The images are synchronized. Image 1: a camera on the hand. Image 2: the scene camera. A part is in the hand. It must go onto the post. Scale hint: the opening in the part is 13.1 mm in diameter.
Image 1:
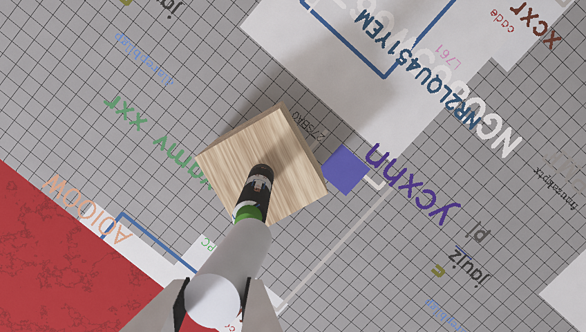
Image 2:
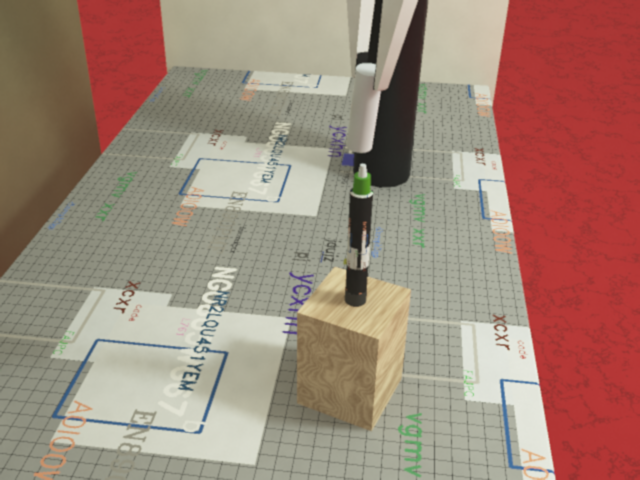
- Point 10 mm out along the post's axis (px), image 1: (242, 239)
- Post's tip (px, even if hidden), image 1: (244, 231)
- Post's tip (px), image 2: (363, 165)
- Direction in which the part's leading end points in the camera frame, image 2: [-0.09, 0.77, 0.63]
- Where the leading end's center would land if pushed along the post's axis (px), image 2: (357, 163)
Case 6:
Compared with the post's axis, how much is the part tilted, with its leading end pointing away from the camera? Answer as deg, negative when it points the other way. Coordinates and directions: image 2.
6
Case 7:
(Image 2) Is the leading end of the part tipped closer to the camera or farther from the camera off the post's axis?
Farther
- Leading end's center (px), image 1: (251, 238)
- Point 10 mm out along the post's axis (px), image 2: (363, 151)
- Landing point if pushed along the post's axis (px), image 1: (253, 228)
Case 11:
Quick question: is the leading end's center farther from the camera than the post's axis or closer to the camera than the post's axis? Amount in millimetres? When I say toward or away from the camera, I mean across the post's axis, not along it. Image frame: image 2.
2 mm farther
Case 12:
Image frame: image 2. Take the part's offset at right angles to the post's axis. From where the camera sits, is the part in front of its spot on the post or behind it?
behind
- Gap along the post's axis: 13 mm
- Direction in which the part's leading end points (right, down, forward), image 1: [0.13, -0.19, 0.97]
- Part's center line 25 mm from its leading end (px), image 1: (236, 261)
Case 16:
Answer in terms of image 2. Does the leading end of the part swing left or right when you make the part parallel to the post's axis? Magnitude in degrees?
5° right
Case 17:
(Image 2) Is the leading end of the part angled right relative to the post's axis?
No
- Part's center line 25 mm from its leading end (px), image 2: (363, 112)
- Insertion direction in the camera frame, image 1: [0.00, -0.19, 0.98]
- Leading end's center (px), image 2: (358, 145)
